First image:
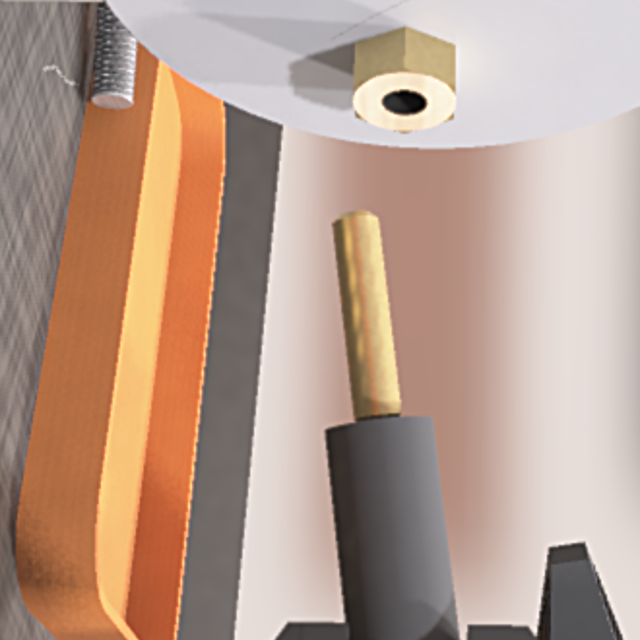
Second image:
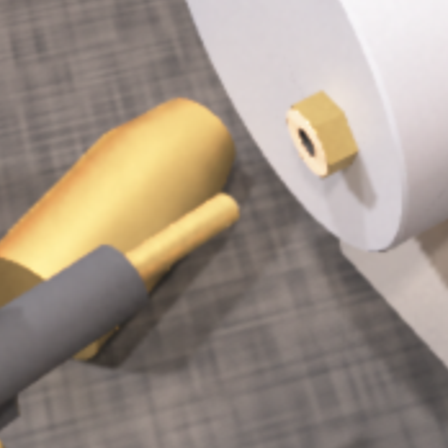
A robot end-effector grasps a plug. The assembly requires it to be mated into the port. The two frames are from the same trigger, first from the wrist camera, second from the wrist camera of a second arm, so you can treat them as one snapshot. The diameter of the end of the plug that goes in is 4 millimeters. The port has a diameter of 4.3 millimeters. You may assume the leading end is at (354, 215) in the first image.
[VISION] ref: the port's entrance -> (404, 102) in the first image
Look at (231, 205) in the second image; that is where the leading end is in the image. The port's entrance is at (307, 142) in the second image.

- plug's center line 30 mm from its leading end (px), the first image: (395, 572)
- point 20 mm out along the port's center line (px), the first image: (400, 303)
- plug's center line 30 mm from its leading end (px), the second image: (42, 329)
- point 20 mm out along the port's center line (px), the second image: (169, 213)
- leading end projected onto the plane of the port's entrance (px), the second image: (310, 164)
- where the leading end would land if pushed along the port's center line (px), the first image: (358, 100)

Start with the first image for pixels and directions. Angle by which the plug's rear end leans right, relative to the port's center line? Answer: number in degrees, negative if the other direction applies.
+8

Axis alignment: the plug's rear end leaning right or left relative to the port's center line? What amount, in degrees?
right, 8°

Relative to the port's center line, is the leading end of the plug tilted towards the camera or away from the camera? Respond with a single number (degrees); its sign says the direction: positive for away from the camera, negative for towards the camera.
-14

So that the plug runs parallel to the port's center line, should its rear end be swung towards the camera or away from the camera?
towards

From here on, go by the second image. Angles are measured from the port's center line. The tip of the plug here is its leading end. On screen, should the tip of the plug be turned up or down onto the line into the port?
down

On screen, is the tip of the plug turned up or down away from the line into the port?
up
